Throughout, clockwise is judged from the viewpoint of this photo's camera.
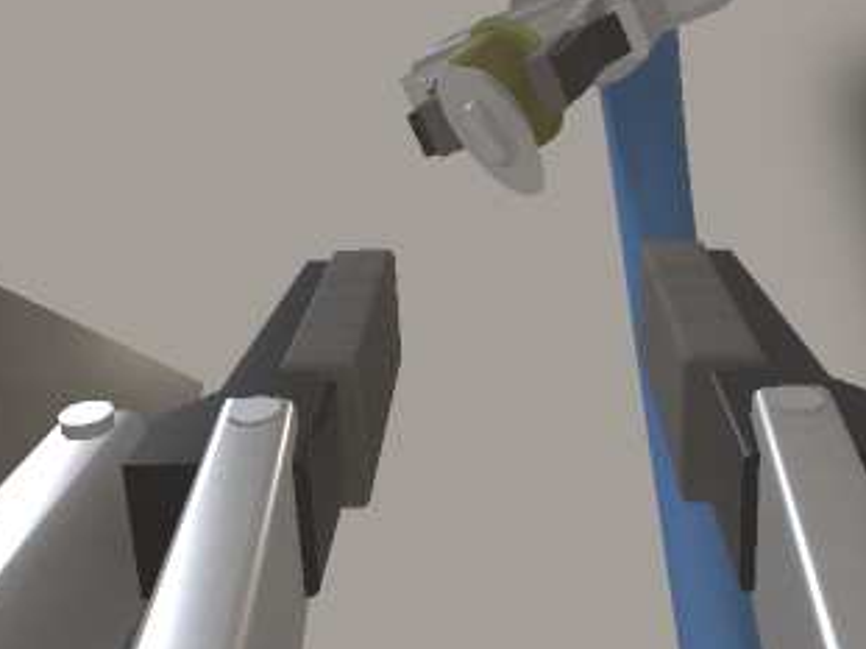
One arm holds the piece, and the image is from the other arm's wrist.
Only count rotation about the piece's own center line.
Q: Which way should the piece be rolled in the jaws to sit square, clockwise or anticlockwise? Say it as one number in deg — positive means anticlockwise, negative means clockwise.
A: -8

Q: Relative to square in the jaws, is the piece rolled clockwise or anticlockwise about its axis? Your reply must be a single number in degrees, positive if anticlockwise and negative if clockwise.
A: 8
